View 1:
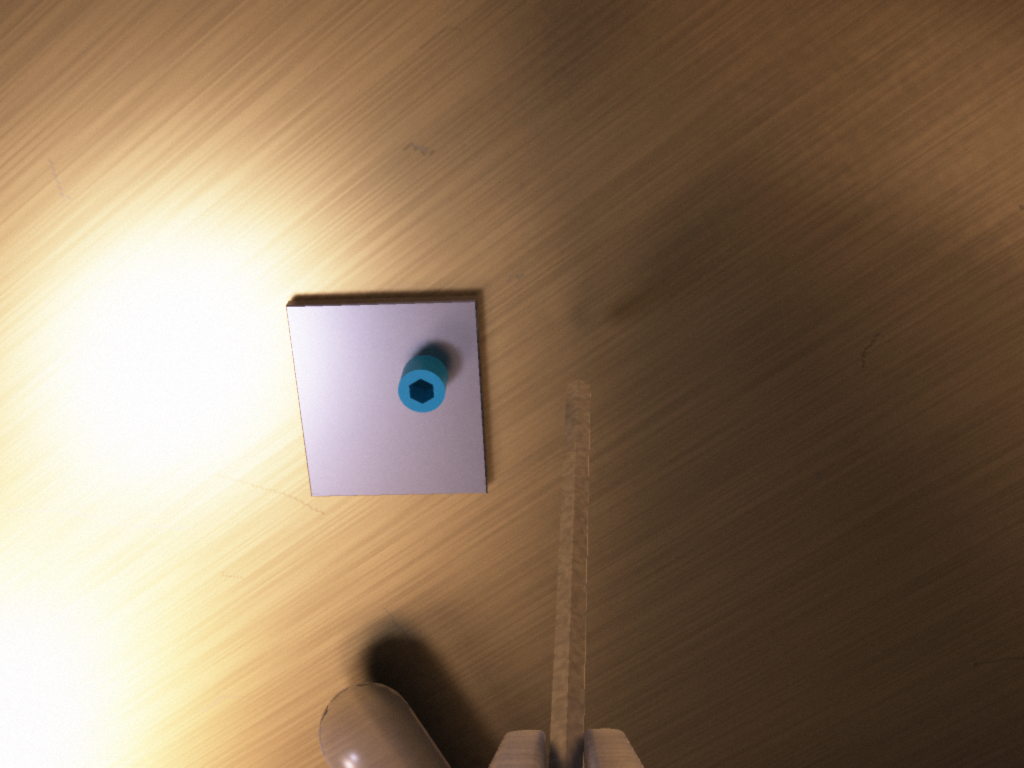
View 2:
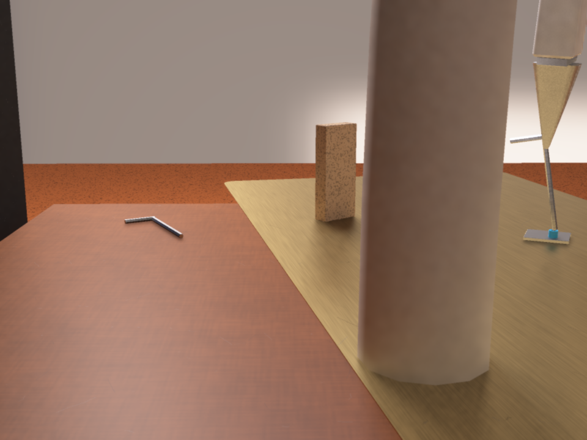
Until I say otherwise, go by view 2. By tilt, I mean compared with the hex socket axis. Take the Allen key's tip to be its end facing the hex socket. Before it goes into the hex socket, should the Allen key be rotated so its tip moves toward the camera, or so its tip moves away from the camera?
It should be rotated so its tip moves away from the camera.
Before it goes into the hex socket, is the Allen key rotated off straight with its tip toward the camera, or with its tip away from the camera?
It's rotated with its tip toward the camera.
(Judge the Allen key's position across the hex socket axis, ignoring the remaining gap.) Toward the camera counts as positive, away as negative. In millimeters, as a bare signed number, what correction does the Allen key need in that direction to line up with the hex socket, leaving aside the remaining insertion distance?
-26
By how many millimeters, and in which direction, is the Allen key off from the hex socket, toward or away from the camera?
26 mm toward the camera
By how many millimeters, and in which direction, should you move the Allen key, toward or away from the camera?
26 mm away from the camera
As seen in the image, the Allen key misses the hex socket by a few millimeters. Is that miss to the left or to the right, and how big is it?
To the right, 1 mm
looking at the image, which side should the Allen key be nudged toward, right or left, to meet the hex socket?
left
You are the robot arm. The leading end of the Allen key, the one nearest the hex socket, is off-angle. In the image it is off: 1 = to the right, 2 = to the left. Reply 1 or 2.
1
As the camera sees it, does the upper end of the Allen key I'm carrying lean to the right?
No
